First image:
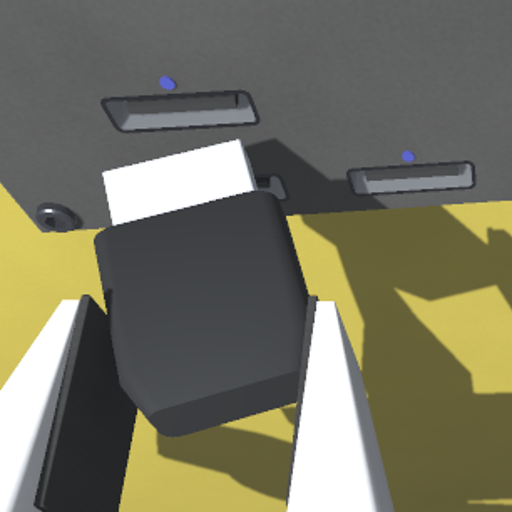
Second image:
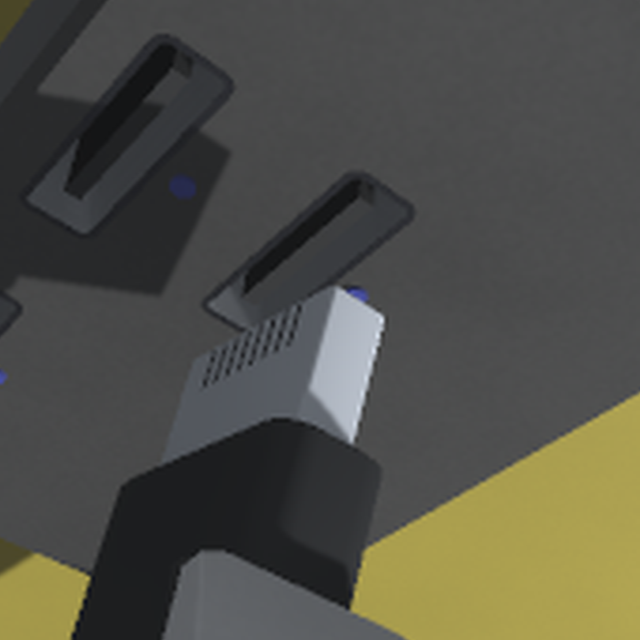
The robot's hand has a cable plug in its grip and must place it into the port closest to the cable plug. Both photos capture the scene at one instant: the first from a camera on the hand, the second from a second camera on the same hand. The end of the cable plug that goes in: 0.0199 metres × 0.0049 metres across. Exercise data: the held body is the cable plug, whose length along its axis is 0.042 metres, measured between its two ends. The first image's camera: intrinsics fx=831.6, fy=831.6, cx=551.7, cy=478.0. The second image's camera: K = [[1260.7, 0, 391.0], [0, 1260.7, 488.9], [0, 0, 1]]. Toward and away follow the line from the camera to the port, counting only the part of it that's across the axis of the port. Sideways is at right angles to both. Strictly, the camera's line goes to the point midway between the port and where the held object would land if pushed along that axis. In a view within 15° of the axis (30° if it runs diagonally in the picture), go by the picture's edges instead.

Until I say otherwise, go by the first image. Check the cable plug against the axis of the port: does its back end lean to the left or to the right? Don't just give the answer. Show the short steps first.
Tip at (178, 166)
30 mm back along its center line: (218, 332)
If it were straight, that would be at (165, 342)
The difference has a component of 51.5 px to the right
At about 8.13 px/mm, that's 51.5 / 8.13 = 6.3 mm
Its back end leans asin(6.3 / 30) = 12° that way, so its tip points to the left
Answer: right
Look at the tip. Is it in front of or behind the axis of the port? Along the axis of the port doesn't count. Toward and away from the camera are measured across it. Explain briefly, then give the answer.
The first image: tip at (178, 166), port at (182, 111)
The second image: tip at (283, 338), port at (303, 261)
Let g be the gap along the axis, d the offset away from the first image's camera, and s the offset to the right in the first image
s ≈ 0.0 mm
In the first image it looks 7.6 mm out along the axis: 0.72 g + 0.7 d = 7.6
In the second image it looks 6.0 mm out along the axis: 0.72 g - 0.57 d + 0.4 s = 6.0
Solving: g = 9.3 mm, d = 1.3 mm
Answer: behind
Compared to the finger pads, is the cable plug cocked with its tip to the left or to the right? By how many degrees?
19° left
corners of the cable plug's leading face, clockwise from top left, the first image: (101, 171), (239, 137), (250, 162), (117, 195)
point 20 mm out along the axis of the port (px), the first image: (174, 219)
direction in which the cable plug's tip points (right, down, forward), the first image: [-0.34, -0.88, 0.35]
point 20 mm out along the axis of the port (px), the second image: (275, 458)
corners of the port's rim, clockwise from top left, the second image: (206, 306), (357, 174), (410, 212), (257, 336)
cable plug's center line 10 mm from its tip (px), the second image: (250, 452)
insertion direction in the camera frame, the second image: [0.06, -0.82, 0.57]
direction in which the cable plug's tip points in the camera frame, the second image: [0.21, -0.89, 0.40]
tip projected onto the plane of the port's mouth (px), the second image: (296, 251)
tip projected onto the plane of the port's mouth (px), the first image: (181, 117)
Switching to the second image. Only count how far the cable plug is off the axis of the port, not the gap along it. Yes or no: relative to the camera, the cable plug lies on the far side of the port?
No
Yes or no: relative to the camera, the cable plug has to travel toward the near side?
No
